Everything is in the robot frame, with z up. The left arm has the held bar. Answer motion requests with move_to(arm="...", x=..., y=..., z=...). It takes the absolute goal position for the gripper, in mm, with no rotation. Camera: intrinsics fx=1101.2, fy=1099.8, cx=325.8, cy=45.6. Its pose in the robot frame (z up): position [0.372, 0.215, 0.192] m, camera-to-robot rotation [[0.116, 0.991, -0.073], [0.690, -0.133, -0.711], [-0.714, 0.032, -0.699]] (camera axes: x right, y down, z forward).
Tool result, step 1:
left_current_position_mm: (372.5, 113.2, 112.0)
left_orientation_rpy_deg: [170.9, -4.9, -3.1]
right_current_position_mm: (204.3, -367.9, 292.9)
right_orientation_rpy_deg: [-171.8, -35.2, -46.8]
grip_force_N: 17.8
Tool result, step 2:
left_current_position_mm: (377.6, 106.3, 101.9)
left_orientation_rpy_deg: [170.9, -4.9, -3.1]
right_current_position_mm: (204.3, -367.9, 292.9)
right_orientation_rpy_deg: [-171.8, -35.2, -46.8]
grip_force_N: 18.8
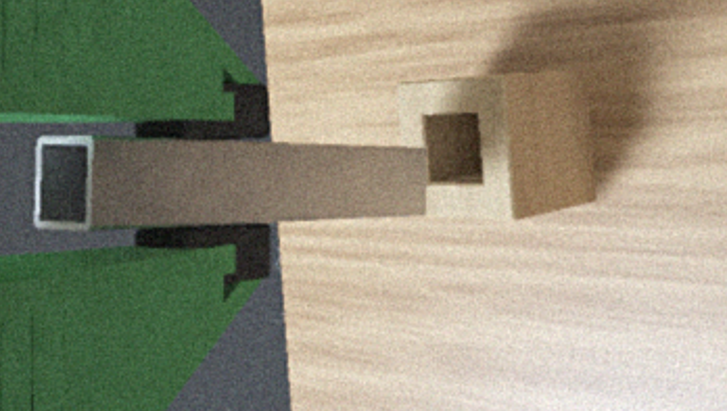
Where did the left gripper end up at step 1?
(372.5, 113.2, 112.0)
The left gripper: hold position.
move_to(arm="left", x=377.6, y=106.3, z=101.9)
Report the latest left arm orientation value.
[170.9, -4.9, -3.1]
